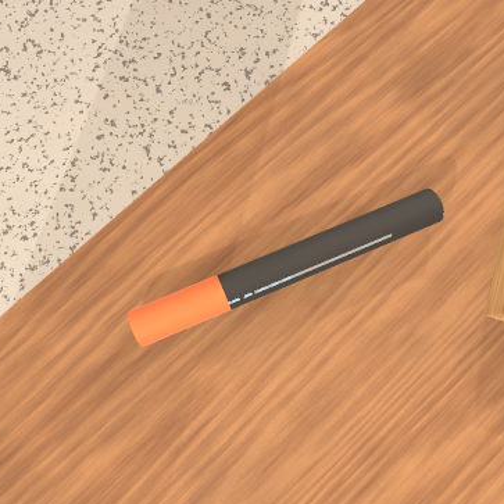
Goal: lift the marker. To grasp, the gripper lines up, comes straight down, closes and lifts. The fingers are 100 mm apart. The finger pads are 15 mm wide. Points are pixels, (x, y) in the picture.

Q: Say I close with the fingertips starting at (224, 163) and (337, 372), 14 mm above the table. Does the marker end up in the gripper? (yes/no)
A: no
